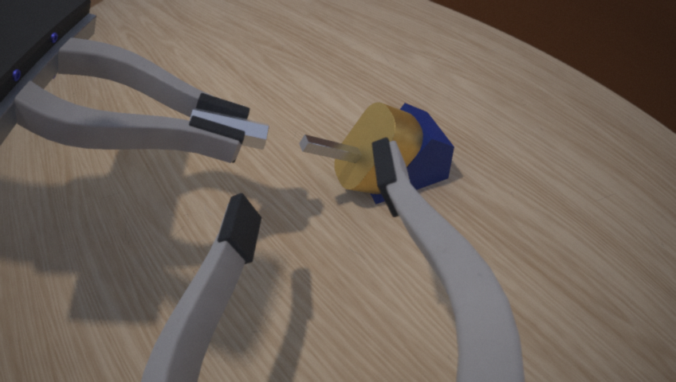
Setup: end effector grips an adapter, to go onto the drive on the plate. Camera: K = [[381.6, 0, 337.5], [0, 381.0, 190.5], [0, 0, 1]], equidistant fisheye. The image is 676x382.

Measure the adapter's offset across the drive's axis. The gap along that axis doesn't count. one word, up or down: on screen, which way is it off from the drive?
down
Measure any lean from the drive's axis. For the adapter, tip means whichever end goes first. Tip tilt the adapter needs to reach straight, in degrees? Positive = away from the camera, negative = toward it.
+19°
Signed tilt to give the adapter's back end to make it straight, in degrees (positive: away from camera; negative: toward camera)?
-19°
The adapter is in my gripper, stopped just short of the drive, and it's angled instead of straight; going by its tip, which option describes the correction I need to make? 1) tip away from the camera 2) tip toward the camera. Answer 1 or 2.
1
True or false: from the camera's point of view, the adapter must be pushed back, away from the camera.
False
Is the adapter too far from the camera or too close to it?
Too far from the camera, by 2.4 mm.
